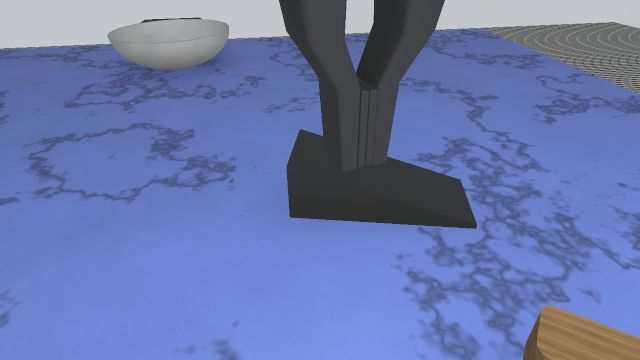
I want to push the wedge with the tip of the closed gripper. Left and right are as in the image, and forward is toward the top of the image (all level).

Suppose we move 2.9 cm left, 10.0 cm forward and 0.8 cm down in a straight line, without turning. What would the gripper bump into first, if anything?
Nothing
